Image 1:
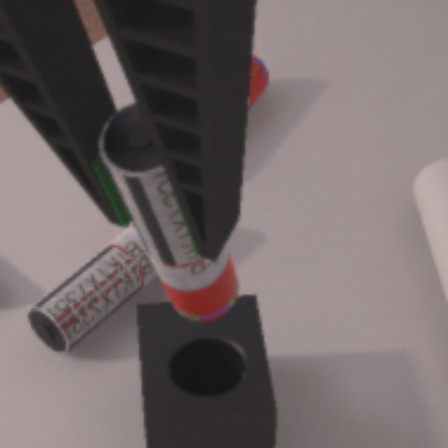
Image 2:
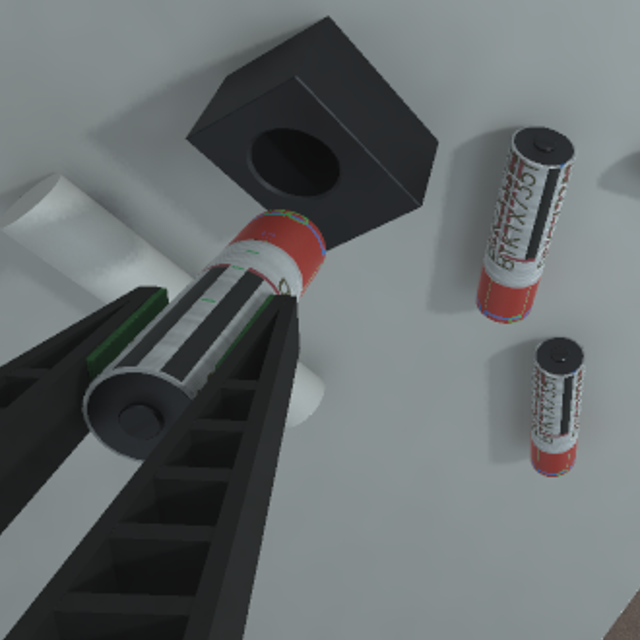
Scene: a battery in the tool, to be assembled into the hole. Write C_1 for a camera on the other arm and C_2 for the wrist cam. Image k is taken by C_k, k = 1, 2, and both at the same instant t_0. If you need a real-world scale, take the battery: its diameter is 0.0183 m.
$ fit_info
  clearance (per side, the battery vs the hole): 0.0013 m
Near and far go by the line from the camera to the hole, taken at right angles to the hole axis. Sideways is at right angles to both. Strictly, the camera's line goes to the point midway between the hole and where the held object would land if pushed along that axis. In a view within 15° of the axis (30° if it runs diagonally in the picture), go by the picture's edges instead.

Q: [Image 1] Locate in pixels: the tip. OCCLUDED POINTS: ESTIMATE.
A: (204, 290)

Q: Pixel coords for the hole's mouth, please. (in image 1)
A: (207, 364)

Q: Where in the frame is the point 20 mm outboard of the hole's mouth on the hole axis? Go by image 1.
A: (206, 314)

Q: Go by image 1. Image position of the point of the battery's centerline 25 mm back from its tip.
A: (185, 240)

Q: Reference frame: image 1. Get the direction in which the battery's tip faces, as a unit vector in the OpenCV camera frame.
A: [0.23, 0.33, 0.92]

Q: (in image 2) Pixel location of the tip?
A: (285, 246)

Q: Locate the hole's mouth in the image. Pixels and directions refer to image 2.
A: (294, 166)

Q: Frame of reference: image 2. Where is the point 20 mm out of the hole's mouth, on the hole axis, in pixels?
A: (268, 220)

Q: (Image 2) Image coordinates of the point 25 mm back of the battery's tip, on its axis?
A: (243, 297)

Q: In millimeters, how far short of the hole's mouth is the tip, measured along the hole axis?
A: 22 mm

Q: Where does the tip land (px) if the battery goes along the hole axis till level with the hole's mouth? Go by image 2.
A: (312, 184)

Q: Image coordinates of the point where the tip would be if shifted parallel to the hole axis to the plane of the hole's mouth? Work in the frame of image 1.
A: (206, 347)

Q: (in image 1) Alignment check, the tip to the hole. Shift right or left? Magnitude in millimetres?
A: 0 mm

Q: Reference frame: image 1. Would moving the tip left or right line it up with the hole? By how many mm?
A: 0 mm

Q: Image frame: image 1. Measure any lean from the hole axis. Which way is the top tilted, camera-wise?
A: Toward the camera.

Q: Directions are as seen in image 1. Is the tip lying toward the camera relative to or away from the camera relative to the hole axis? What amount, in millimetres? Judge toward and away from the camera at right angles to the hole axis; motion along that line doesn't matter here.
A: 6 mm away

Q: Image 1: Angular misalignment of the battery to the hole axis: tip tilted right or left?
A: right

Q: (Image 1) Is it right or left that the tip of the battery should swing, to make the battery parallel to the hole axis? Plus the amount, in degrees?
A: 10.0° left

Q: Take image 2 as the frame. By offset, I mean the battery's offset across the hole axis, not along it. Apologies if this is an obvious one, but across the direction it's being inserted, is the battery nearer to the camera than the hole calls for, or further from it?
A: further
